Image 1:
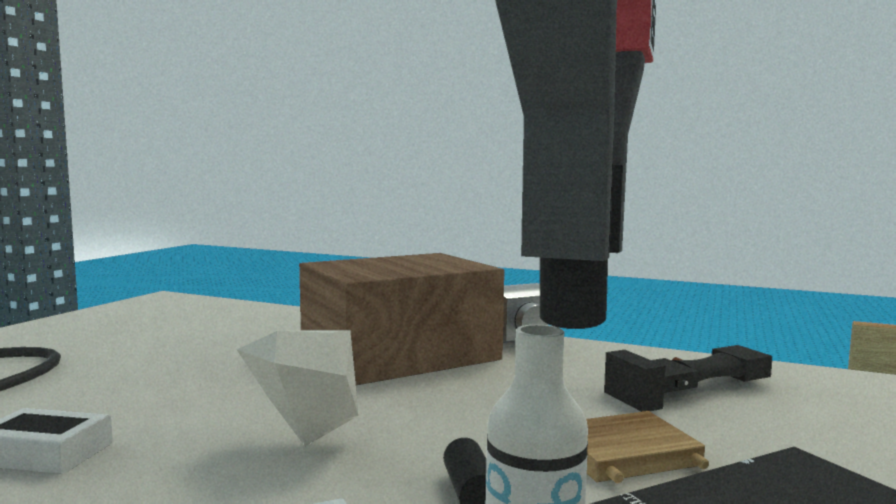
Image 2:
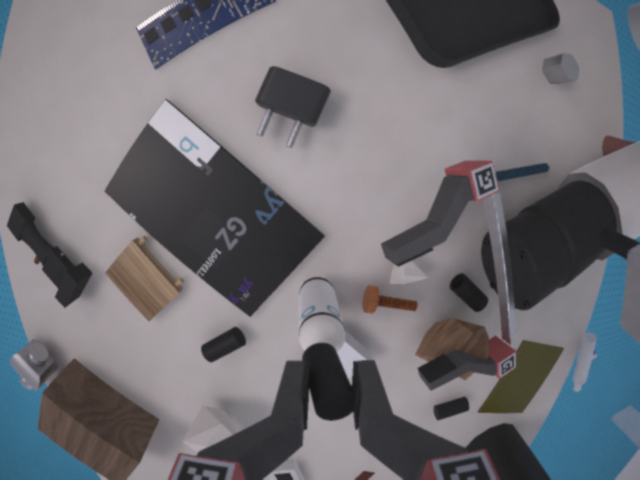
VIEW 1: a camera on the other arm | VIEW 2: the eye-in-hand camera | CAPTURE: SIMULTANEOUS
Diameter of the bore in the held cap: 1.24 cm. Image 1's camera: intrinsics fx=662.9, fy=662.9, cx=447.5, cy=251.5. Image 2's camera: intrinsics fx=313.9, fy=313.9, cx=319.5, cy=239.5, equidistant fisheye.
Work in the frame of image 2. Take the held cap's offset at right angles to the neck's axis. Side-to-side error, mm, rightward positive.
-2.3 mm

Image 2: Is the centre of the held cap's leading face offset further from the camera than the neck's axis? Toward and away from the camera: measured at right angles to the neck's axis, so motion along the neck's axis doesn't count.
No
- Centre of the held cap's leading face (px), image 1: [572, 317]
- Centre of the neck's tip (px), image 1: [540, 330]
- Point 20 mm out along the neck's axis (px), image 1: [542, 246]
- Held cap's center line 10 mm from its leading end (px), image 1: [573, 277]
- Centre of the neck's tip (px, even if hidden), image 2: [325, 364]
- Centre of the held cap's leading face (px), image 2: [319, 356]
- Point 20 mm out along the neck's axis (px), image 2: [329, 393]
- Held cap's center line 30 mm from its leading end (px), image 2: [335, 402]
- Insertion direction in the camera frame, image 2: [-0.06, -0.25, 0.97]
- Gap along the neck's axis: 3.1 mm
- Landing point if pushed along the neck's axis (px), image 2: [319, 352]
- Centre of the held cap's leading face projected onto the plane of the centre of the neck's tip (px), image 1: [572, 330]

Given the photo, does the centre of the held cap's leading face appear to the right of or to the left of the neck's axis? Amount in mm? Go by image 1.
Right, 7.5 mm

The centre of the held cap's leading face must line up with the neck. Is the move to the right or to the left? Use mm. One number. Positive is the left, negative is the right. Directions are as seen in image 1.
7.5
